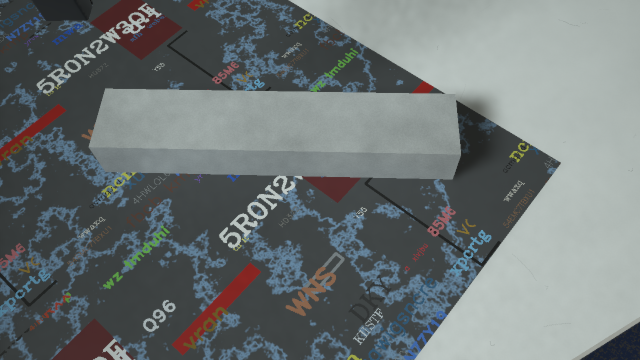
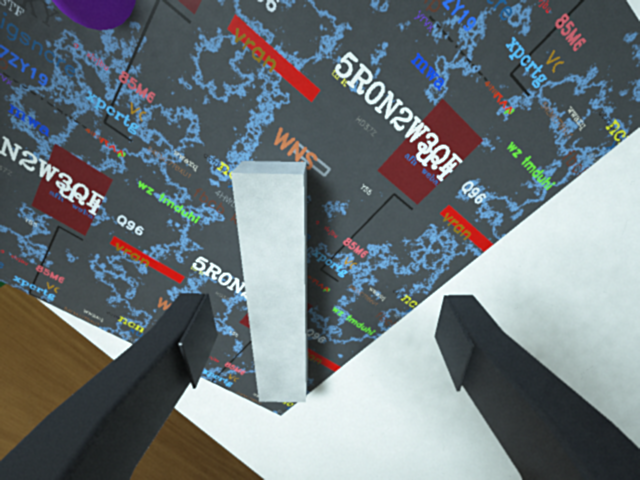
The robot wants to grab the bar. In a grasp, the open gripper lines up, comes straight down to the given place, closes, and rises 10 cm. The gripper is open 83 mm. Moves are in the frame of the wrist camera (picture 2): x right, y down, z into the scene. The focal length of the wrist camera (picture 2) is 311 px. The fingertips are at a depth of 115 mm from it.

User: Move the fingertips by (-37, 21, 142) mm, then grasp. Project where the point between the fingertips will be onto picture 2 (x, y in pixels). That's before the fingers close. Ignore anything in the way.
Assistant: (277, 298)

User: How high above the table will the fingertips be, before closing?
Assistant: 11 mm

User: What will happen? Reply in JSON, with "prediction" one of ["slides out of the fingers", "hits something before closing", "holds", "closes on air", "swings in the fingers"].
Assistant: {"prediction": "holds"}

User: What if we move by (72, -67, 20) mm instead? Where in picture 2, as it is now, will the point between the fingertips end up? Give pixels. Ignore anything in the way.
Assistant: (490, 149)

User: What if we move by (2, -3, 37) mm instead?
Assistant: (327, 291)
